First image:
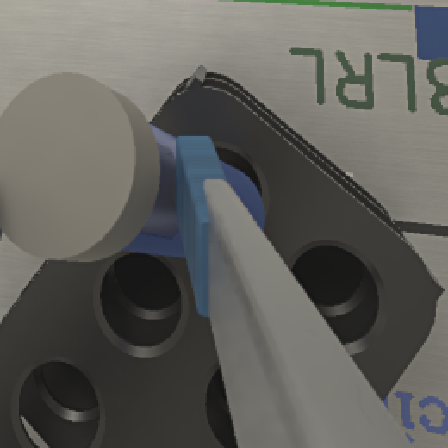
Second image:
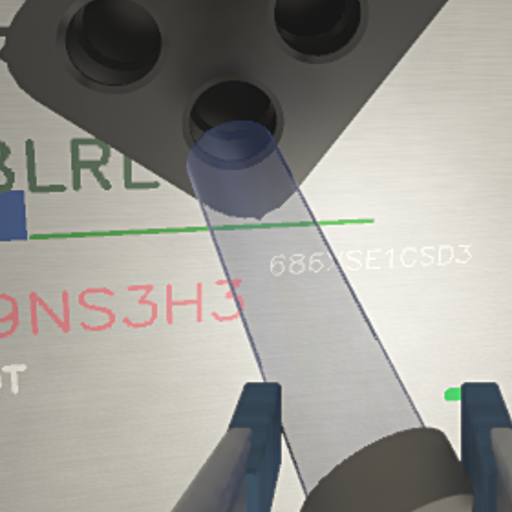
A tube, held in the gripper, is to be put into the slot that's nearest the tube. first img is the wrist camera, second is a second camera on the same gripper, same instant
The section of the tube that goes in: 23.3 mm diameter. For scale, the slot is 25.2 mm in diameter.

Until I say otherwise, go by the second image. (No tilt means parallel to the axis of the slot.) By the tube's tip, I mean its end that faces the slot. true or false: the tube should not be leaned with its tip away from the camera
false
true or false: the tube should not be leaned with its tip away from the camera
false
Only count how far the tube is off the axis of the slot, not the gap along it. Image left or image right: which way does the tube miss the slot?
Image left
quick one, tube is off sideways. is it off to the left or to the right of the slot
to the left
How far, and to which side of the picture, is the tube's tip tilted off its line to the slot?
14.6° to the left
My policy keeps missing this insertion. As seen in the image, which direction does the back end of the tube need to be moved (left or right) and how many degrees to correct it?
Left, 14.6 degrees
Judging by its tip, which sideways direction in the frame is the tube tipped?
Left
